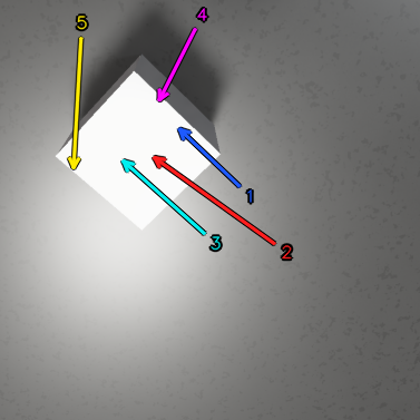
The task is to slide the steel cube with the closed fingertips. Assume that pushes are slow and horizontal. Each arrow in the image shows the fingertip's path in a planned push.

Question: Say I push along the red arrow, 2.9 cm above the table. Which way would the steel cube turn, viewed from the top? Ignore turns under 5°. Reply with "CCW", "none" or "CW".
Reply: none
